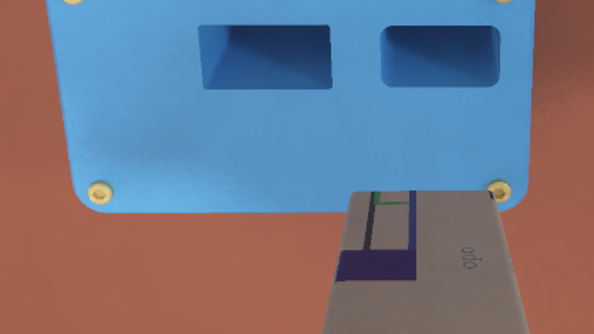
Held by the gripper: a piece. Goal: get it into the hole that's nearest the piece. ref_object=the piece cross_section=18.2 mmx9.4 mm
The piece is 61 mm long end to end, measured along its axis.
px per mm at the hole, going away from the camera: 5.3
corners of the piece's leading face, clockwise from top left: (355,194), (489,193), (490,256), (355,257)
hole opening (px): (440,56)

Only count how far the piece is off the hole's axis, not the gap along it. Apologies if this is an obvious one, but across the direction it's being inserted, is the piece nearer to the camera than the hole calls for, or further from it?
further
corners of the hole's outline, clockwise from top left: (379,25), (501,25), (499,87), (381,87)
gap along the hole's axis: 43.1 mm
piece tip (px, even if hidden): (422,225)
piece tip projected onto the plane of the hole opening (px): (423,67)

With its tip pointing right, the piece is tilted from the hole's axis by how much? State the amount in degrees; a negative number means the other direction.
-1

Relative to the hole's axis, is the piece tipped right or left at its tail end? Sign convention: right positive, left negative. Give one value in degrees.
1
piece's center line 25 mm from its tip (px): (424,327)
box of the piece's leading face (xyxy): [355, 193, 490, 257]

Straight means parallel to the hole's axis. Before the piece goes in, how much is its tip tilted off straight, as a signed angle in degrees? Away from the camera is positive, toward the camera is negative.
+15°
